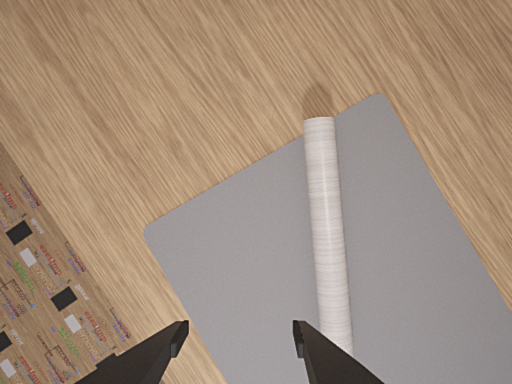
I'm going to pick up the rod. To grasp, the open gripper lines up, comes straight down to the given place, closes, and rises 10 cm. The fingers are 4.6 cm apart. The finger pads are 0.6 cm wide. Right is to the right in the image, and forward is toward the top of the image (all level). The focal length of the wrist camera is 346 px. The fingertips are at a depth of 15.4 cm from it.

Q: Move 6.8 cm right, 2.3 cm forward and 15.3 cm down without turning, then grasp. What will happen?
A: It's held firmly, and lifts cleanly.

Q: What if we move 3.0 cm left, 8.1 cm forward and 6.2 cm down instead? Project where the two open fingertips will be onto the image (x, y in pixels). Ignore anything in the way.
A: (163, 157) and (236, 157)

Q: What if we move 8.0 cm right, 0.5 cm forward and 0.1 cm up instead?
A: (370, 317) and (475, 317)

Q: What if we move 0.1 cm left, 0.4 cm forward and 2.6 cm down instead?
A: (198, 299) and (286, 299)

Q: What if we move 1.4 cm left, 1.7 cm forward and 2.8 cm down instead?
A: (173, 274) and (260, 274)

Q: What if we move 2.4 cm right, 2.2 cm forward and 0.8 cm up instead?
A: (242, 282) and (351, 282)

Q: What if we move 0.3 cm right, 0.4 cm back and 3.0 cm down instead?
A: (206, 312) and (292, 312)
